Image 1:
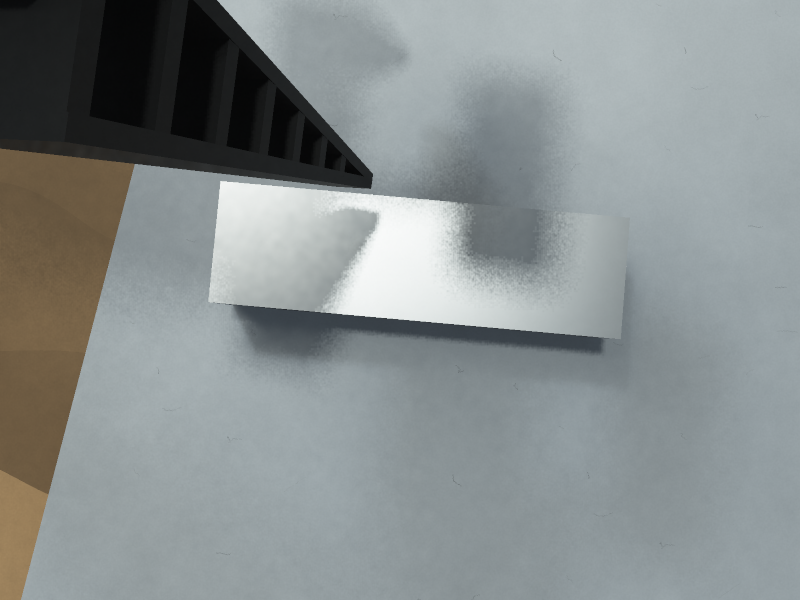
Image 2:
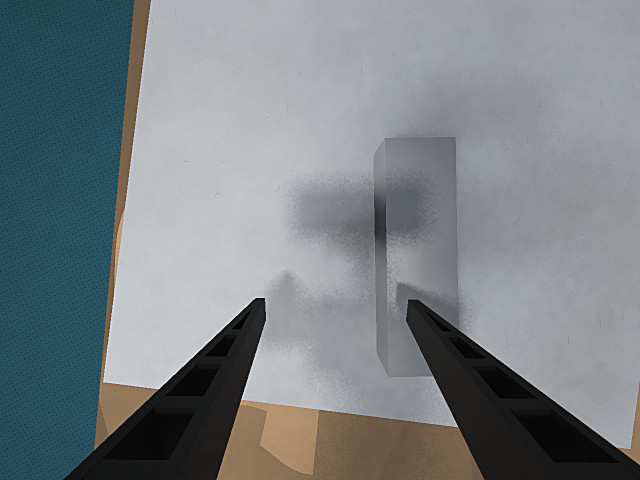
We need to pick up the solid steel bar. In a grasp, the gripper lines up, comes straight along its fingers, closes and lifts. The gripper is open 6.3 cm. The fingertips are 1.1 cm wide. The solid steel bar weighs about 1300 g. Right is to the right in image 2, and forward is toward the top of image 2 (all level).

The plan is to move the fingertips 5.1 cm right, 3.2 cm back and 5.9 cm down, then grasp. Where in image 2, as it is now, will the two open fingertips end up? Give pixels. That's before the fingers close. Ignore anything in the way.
(360, 332) and (454, 333)

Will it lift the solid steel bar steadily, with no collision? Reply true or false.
false
